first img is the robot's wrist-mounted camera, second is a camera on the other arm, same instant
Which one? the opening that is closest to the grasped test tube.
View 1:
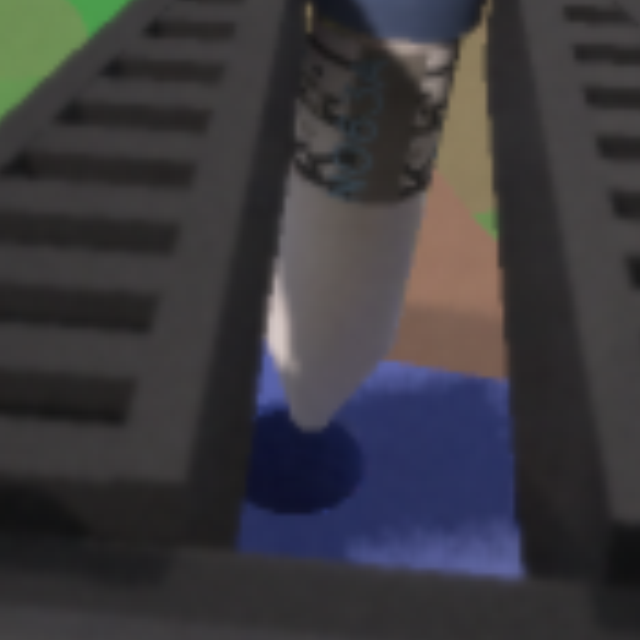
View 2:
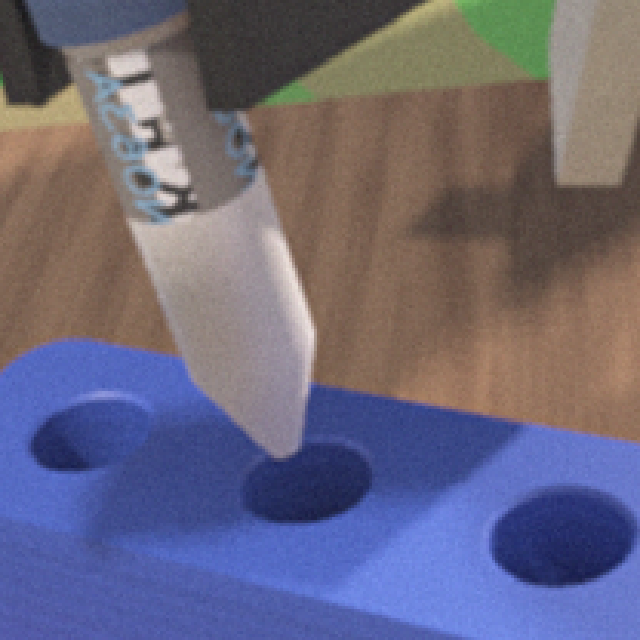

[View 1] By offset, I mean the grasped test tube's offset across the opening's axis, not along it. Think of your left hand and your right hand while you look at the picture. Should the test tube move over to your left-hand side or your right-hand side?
It should move over to the left-hand side.

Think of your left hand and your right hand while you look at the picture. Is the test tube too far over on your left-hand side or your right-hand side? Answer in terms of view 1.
It's too far over on the right-hand side.

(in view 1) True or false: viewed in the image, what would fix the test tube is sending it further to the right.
False

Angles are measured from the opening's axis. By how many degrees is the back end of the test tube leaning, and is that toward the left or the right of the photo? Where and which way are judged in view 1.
7°, toward the right.

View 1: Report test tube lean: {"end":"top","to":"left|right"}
{"end":"top","to":"right"}
